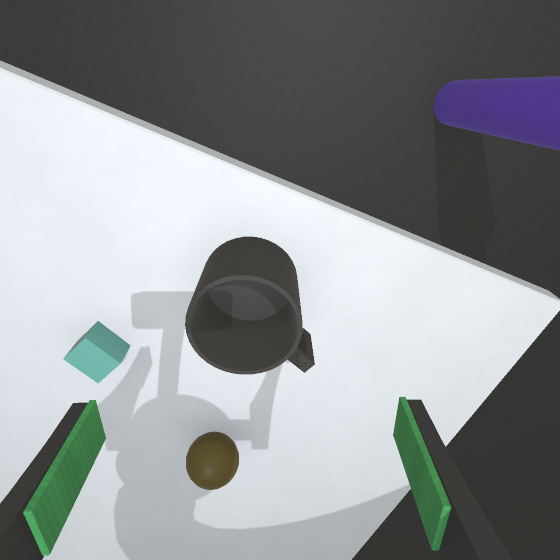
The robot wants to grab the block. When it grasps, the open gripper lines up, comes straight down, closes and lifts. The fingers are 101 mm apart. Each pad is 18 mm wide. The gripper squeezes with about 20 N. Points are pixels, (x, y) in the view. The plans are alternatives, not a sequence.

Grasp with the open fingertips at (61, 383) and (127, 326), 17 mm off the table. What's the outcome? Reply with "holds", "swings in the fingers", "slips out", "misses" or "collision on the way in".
holds

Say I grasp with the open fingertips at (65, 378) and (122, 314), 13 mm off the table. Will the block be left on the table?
No

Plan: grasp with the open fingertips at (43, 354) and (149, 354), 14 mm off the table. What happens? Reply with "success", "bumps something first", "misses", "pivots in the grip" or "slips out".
success

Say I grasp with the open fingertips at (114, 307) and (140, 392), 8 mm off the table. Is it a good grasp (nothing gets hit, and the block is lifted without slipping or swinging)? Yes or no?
No

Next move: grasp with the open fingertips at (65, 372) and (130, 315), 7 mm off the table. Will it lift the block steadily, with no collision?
Yes.

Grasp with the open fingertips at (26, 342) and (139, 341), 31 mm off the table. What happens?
The fingers miss it, and close on air.

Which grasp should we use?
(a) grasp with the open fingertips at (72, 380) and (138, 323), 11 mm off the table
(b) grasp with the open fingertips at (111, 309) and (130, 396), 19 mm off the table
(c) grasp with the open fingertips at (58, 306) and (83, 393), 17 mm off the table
(a)

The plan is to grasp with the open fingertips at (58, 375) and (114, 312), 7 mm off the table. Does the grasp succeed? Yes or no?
Yes
